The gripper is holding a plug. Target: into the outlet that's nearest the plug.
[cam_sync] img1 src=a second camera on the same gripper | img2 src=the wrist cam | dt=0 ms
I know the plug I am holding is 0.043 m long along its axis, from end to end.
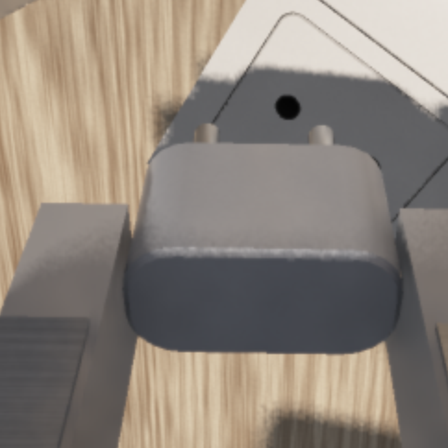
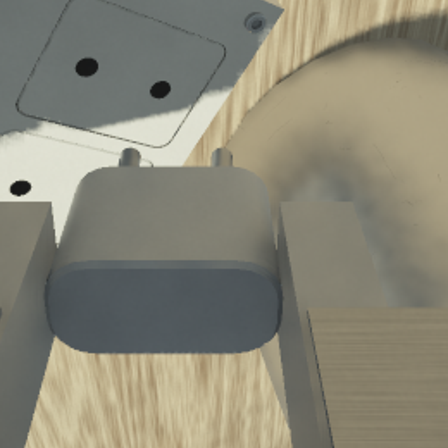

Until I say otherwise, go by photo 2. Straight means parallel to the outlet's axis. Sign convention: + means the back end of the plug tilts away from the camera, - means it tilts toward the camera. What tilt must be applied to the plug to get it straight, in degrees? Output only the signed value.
+15
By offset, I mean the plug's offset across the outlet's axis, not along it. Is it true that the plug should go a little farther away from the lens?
No
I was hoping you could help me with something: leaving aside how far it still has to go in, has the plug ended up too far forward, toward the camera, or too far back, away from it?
back
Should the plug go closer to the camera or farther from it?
Closer
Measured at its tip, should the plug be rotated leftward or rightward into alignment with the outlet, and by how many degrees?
Leftward, 15°
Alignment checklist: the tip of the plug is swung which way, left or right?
right
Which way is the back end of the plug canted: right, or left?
It's canted left.
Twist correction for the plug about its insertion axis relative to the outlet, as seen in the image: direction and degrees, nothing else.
clockwise 30°
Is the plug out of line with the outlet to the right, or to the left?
right
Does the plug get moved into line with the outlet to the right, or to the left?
left
